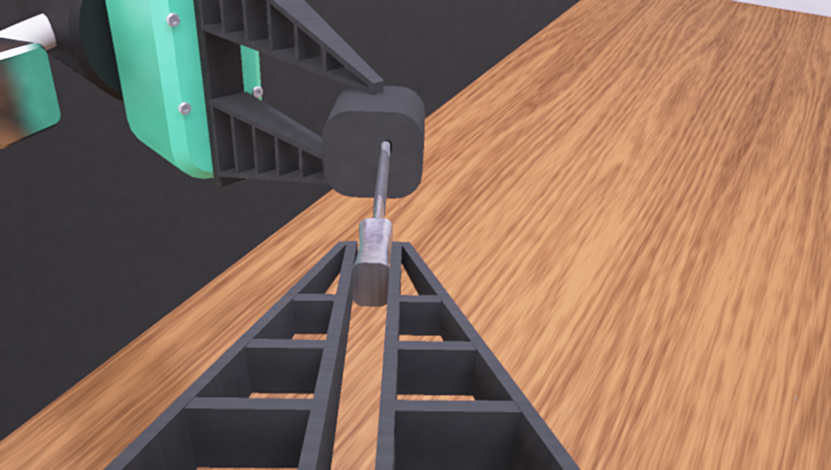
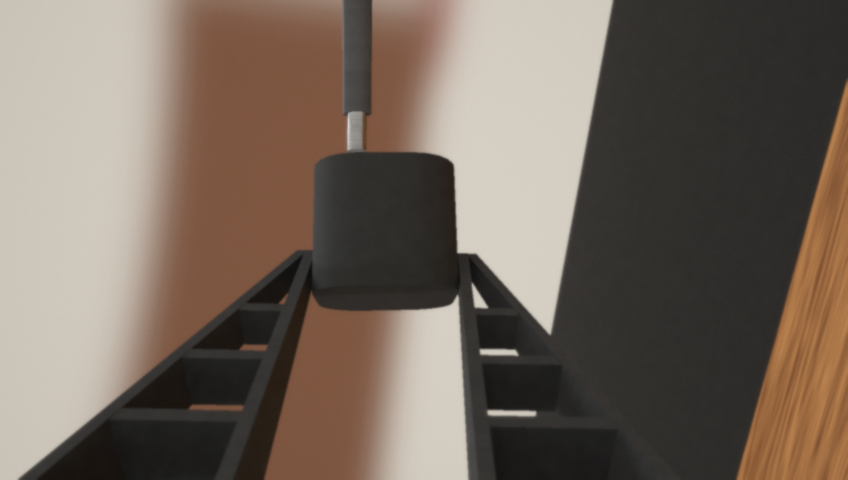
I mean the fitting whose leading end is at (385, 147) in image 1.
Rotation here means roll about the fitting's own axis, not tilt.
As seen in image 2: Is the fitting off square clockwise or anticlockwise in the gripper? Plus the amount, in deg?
0°
